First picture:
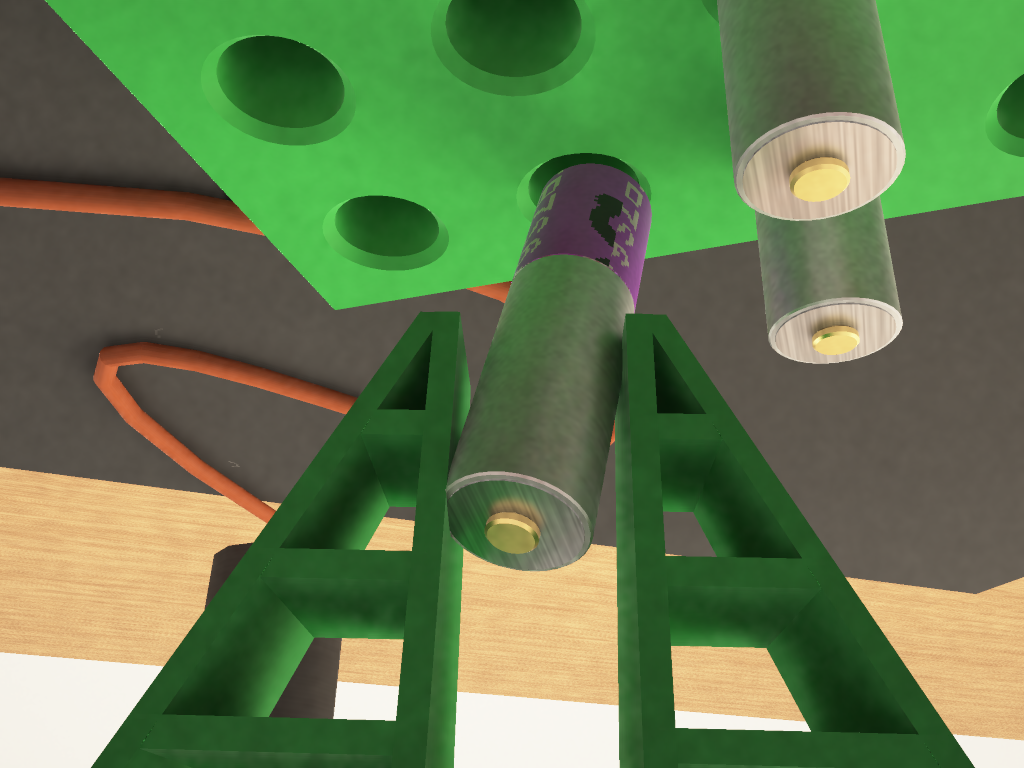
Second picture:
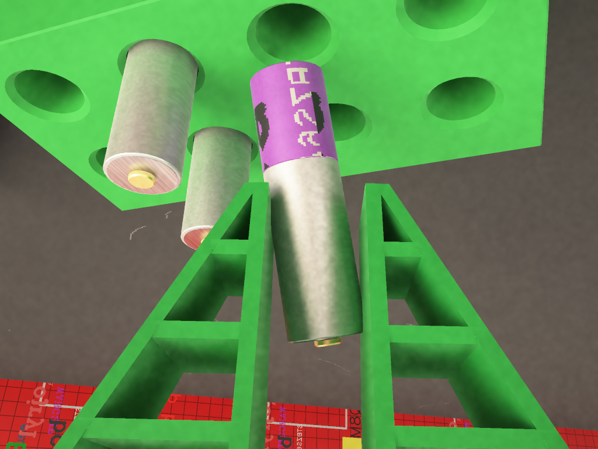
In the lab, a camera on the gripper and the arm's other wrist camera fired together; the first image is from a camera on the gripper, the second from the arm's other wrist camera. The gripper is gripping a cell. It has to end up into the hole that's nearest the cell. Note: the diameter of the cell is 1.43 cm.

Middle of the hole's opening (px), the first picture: [583, 198]
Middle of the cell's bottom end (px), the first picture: [595, 211]
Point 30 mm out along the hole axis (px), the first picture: [584, 401]
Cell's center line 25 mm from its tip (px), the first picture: [561, 343]
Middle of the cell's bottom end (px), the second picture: [286, 77]
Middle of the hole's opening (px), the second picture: [293, 40]
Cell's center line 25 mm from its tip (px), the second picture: [306, 202]
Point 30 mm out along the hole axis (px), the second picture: [286, 172]
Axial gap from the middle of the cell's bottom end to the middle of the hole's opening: 5.4 mm
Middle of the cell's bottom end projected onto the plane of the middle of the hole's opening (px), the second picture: [287, 55]
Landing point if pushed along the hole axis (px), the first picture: [594, 177]
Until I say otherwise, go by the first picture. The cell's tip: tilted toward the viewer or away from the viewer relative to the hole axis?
Away
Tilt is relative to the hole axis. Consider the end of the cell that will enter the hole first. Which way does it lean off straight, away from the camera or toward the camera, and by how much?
Away from the camera, 18°
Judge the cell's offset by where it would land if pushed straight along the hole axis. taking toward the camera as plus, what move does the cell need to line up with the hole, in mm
-4.2 mm
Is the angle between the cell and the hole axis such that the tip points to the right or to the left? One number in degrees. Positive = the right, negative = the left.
9
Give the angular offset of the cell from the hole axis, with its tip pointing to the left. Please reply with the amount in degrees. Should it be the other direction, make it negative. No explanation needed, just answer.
-9
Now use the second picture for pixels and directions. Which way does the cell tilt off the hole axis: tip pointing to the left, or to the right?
Left
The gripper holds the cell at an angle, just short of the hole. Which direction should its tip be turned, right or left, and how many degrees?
Right, 11 degrees
